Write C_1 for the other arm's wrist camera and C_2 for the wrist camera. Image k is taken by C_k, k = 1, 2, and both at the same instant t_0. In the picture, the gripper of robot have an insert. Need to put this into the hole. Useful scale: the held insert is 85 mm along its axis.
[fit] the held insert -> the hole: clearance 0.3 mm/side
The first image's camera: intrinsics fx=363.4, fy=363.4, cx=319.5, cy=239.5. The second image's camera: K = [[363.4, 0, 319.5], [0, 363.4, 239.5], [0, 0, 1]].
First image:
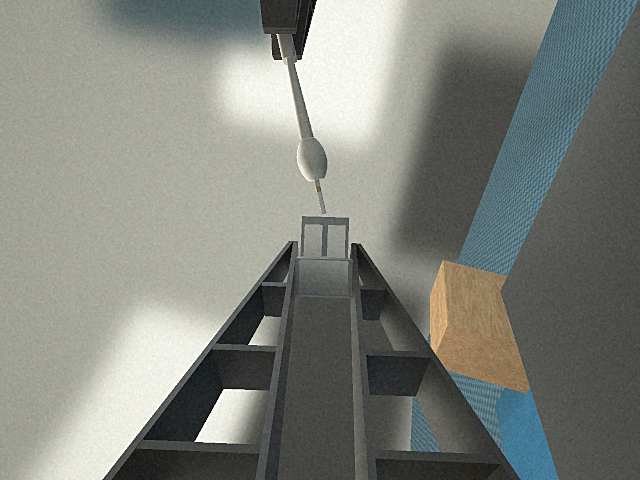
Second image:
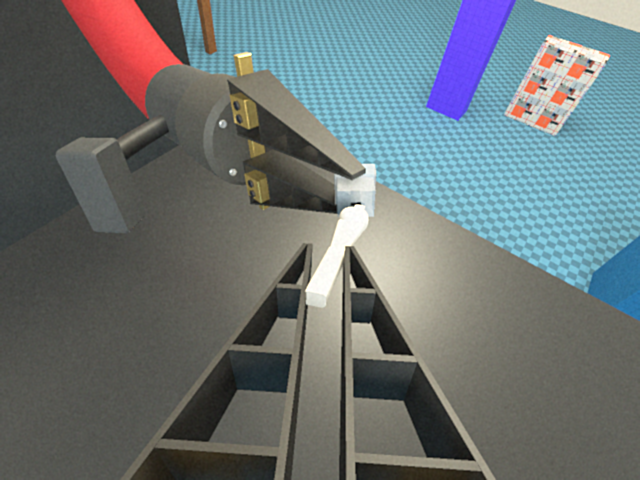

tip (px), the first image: (324, 213)
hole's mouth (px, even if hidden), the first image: (325, 221)
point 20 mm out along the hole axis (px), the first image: (327, 166)
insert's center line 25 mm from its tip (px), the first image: (308, 144)
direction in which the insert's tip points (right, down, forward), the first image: [0.22, 0.97, 0.11]
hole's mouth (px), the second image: (355, 204)
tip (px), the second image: (360, 206)
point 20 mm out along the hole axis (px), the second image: (357, 227)
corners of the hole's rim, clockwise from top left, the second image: (351, 202), (361, 202), (360, 205), (350, 205)
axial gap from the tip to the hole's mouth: 3 mm
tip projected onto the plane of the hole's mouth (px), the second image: (359, 203)
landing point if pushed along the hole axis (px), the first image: (323, 221)
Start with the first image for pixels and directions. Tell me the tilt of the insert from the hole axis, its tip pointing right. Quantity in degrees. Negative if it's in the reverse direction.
15
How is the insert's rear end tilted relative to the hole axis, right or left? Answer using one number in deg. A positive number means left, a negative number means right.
15
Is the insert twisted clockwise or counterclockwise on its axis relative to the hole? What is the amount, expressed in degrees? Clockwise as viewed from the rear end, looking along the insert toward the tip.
4° clockwise
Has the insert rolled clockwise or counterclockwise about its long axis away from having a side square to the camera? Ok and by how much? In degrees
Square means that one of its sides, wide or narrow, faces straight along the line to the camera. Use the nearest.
Can't tell exactly from this view: somewhere between 30° clockwise and 8° counterclockwise. I'd look again from closer, or from another side.
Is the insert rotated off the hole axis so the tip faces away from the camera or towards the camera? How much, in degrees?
12° away
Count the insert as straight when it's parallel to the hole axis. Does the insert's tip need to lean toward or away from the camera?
It needs to lean toward the camera.
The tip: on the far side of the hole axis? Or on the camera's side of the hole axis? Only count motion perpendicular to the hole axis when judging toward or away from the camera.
far side
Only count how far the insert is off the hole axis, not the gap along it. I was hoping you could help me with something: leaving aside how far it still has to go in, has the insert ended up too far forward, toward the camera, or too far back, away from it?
back
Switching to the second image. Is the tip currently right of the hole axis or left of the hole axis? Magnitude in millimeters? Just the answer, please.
2 mm right
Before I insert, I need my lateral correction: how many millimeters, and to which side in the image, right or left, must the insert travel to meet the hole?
2 mm, left
